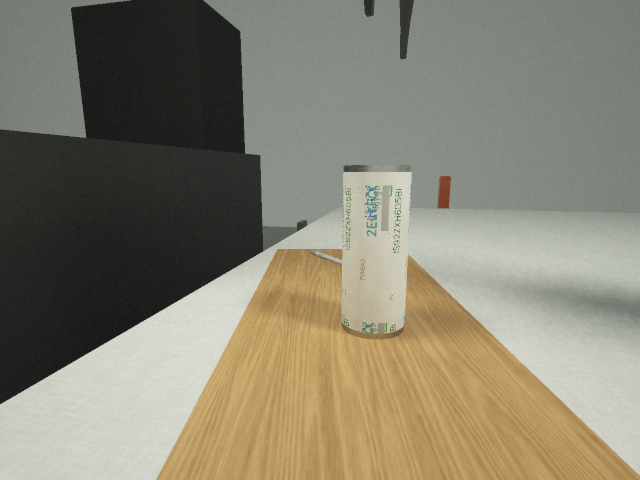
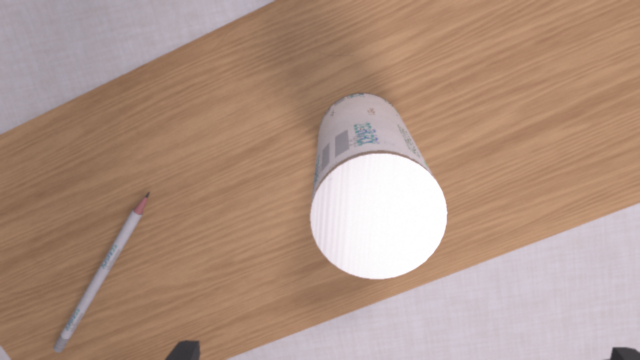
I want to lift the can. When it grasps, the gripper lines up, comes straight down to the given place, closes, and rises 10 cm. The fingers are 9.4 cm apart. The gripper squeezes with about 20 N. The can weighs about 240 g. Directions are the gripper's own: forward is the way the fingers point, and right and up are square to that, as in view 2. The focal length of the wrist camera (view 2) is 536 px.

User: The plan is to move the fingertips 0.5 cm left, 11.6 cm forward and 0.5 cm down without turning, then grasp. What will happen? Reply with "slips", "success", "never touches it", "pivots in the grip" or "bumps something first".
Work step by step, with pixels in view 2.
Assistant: Open fingertips: [250, 193] and [465, 195]
Their height above the table: 10.8 cm
Way in: clear.
The fingers overlap it by 2.6 cm from their tips.
Width at the pads: 5.3 cm
Once gripped, the pads press on it head-on.
Weight: about 240 g
Center of mass: [367, 166], 0.1 cm horizontally from the middle of where it's gripped
The pads can hold that.
Answer: success

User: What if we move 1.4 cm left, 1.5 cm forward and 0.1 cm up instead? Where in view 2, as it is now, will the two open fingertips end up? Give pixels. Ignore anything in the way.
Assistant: [160, 306] and [527, 311]

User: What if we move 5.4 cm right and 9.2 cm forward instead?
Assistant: [391, 203] and [634, 205]
